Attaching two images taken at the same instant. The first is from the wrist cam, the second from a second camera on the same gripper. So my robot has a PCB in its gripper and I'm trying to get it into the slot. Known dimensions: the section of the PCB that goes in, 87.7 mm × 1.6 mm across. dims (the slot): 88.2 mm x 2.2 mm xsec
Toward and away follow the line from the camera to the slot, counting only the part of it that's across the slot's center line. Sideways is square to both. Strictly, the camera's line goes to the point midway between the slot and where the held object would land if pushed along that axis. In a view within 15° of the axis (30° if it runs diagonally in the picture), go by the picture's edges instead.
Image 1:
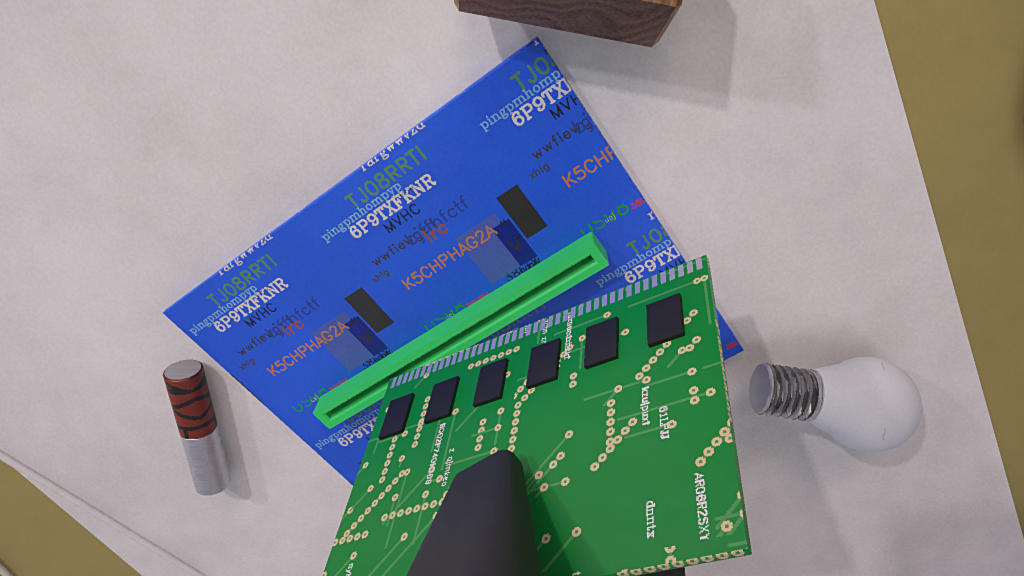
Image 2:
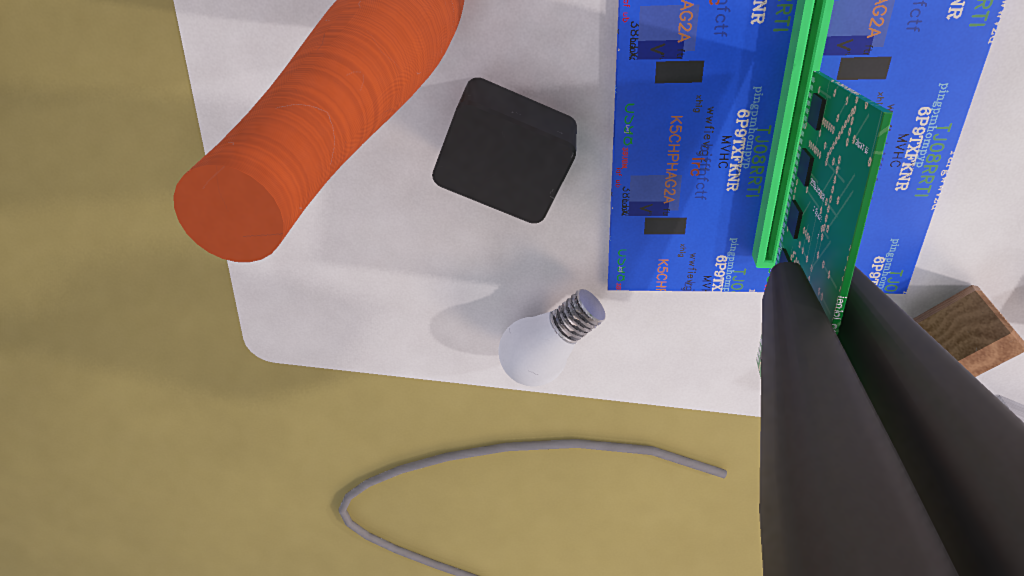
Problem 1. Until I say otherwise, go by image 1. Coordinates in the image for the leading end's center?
(530, 325)

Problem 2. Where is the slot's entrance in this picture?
(450, 344)

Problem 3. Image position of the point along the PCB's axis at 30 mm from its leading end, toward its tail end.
(515, 428)

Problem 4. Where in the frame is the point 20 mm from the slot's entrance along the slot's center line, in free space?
(440, 391)

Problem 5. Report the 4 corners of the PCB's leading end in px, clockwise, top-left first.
(396, 376), (696, 257), (699, 263), (400, 379)

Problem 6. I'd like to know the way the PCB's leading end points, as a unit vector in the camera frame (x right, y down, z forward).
[0.13, -0.65, 0.75]

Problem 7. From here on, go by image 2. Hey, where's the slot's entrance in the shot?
(794, 129)

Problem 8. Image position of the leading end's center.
(784, 228)

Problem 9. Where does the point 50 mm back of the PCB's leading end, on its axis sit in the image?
(819, 299)

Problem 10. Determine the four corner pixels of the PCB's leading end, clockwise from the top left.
(811, 79), (817, 79), (762, 354), (757, 353)

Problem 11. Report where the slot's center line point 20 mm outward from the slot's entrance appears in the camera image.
(813, 159)

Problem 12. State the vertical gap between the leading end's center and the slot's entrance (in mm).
12.0 mm

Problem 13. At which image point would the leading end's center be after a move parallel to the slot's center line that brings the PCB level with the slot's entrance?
(775, 208)

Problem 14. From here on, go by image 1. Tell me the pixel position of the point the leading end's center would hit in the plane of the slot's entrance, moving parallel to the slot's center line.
(531, 300)

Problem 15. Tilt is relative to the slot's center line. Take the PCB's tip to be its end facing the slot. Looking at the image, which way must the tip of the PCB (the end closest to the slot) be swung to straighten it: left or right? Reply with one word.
left

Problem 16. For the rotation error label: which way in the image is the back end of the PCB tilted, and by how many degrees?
Left, 4.1°

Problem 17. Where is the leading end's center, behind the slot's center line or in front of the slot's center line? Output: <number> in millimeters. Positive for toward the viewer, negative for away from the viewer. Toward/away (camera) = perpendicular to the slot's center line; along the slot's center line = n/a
16.1

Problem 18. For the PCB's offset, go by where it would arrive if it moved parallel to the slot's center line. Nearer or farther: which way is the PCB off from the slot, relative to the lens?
Nearer

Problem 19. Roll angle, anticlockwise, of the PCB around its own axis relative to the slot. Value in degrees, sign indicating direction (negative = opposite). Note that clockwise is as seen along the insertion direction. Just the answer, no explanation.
-2.6

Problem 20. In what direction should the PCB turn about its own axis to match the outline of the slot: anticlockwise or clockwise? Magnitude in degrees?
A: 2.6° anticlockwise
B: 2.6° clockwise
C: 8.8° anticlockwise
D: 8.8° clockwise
A

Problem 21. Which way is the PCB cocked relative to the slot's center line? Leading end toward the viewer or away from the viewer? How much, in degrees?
toward, 12.0°

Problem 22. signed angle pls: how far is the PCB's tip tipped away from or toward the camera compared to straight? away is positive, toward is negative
-12.0°

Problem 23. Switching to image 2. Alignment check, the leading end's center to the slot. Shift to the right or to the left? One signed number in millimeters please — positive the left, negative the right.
-14.7

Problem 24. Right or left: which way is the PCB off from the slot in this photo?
It's off to the left.
